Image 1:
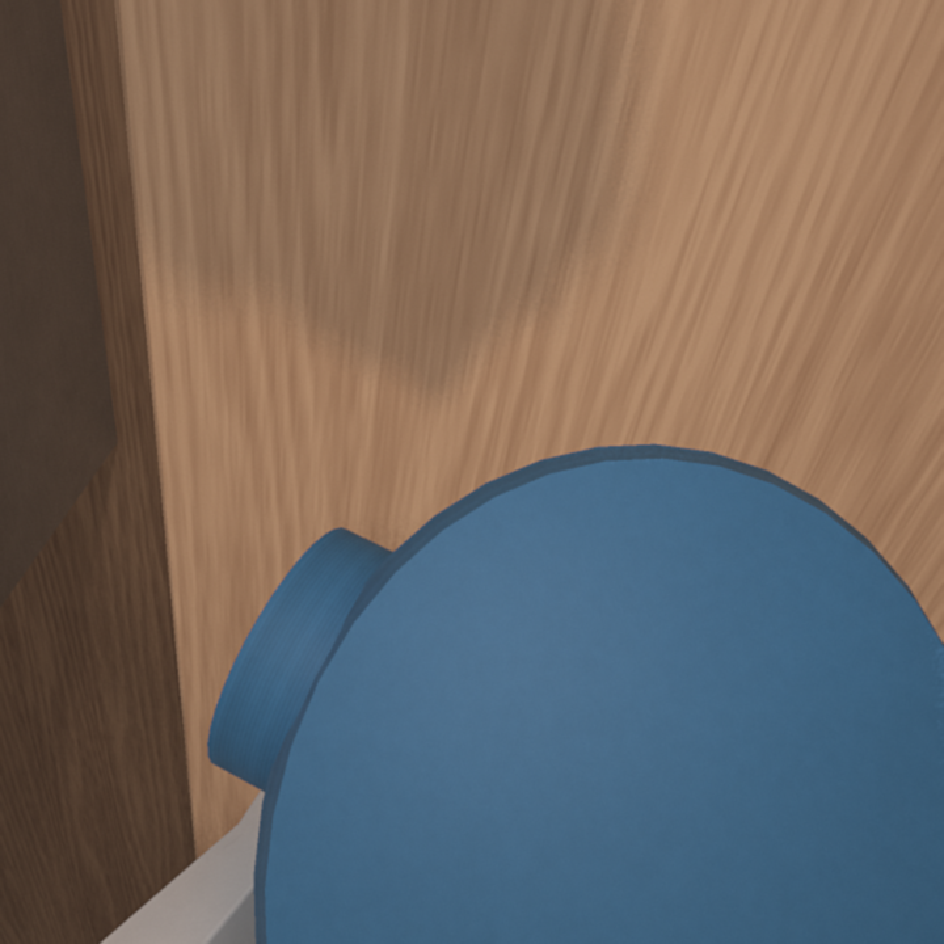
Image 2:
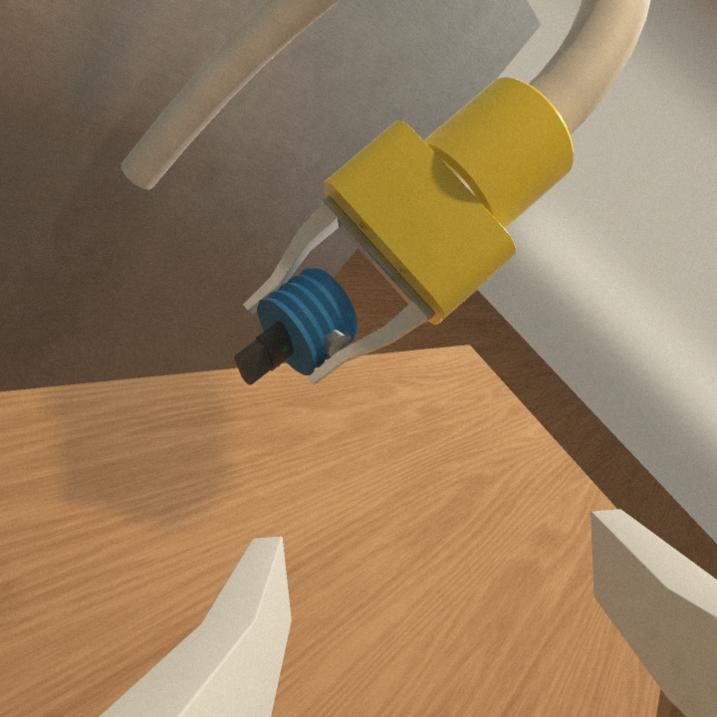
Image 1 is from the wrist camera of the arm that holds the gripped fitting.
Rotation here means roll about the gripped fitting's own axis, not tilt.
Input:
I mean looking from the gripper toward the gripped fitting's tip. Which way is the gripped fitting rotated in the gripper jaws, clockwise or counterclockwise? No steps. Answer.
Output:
Clockwise
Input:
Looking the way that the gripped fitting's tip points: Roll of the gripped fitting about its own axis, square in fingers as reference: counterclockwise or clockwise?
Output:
Clockwise
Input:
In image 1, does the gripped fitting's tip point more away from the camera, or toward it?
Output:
Away
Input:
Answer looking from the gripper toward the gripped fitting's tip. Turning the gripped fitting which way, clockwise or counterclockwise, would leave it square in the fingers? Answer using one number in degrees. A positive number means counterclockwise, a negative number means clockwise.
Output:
30
